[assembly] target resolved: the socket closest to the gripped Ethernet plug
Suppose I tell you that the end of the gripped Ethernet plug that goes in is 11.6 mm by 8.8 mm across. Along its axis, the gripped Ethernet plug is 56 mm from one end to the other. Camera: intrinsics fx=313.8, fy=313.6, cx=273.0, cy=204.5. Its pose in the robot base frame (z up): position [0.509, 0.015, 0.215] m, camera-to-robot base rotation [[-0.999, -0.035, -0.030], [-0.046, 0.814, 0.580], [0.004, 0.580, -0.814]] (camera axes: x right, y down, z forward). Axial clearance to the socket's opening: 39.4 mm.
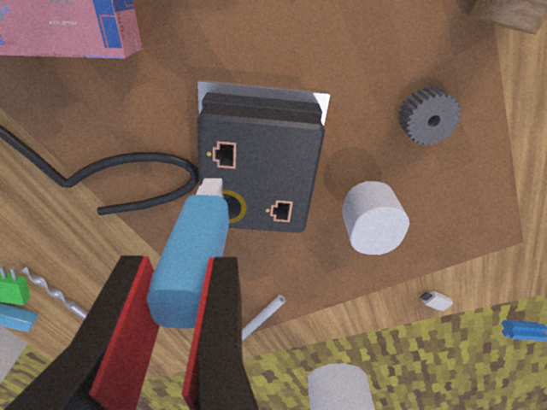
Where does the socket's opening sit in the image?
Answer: [226, 155]
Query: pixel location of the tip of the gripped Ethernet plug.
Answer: [214, 191]
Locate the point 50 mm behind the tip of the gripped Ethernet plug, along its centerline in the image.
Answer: [183, 291]
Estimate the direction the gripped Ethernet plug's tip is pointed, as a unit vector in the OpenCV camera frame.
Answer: [0.00, -0.55, 0.84]
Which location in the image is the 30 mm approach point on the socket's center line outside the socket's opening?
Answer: [218, 187]
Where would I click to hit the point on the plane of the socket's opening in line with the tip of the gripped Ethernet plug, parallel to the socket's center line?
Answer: [226, 147]
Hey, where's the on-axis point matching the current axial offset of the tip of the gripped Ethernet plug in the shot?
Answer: [214, 200]
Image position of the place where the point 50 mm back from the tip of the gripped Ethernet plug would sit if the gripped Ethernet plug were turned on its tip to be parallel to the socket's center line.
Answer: [185, 296]
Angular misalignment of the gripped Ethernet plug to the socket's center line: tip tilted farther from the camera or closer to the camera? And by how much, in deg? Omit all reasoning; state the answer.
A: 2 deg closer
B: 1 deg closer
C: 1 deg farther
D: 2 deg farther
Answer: D
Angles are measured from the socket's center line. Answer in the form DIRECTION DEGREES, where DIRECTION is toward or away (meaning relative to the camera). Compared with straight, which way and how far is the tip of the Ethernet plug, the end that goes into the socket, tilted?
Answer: away 2
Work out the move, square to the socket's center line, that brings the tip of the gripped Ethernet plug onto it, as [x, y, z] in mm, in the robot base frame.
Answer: [0.2, 4.1, 0.0]
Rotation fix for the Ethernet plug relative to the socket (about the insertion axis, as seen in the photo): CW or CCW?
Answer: CW
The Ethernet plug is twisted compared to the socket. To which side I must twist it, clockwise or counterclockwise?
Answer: Clockwise
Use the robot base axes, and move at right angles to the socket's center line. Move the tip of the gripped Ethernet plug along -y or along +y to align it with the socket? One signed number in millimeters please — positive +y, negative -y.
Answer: 4
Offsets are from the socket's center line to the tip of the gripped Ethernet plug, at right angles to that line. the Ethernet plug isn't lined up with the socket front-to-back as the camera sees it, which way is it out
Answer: forward, toward the camera
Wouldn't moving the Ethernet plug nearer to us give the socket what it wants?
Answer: No
